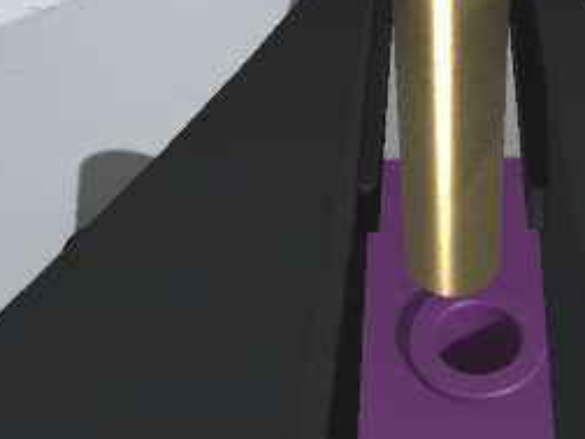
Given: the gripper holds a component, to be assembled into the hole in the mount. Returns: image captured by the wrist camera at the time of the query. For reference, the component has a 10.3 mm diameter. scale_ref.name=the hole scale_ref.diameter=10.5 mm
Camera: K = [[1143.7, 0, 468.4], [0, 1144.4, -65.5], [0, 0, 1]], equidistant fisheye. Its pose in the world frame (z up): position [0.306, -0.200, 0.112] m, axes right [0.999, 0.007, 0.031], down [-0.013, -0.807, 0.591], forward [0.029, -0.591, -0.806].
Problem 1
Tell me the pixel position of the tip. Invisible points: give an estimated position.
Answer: [452, 258]

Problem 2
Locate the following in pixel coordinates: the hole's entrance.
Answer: [477, 336]

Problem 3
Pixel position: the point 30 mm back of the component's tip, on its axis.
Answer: [451, 56]

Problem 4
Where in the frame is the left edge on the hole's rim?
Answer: [434, 336]

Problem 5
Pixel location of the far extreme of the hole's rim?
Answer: [477, 301]

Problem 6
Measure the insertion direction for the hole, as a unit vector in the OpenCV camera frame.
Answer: [0.00, 0.81, 0.59]

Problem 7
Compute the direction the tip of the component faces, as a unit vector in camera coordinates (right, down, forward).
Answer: [0.00, 0.81, 0.59]

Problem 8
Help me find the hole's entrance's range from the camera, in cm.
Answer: 14.2 cm

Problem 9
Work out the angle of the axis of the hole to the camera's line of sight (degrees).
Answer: 33.7°

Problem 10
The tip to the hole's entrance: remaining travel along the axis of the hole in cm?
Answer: 1.8 cm

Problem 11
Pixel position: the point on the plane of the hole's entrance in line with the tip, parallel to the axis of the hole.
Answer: [453, 345]

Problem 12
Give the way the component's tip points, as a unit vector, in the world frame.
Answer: [0.00, -1.00, 0.00]

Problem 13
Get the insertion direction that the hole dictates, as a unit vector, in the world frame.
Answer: [0.00, -1.00, 0.00]

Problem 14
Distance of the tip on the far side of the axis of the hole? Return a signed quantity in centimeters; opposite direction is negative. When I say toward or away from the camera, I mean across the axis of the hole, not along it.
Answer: -0.1

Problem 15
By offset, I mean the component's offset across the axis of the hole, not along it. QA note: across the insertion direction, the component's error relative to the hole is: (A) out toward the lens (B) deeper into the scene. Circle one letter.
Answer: A
